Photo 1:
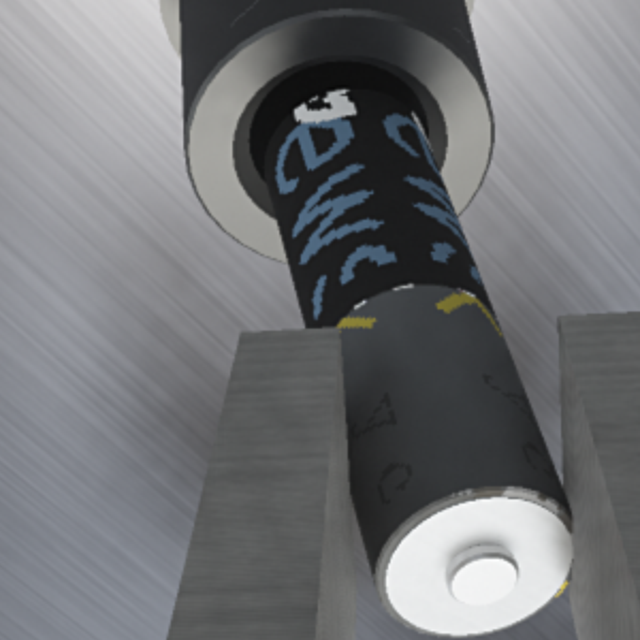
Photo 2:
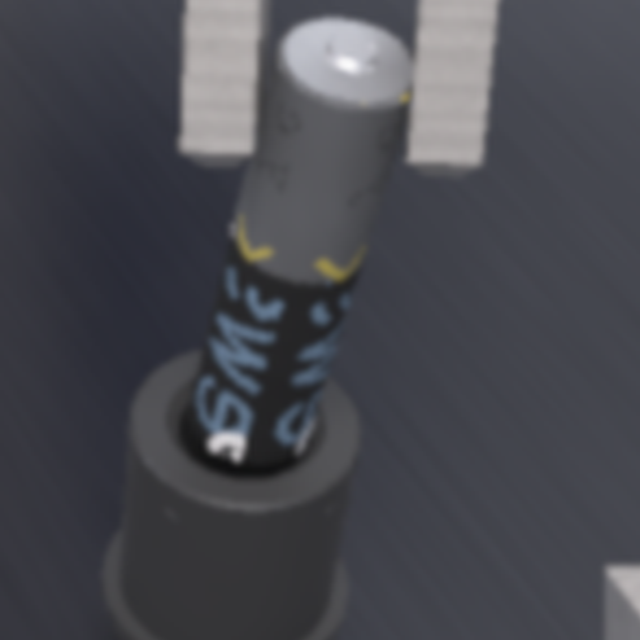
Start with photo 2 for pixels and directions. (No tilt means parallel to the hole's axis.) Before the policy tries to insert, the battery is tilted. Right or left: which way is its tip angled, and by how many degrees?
Left, 6 degrees
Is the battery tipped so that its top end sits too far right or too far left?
right
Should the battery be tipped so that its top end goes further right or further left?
left
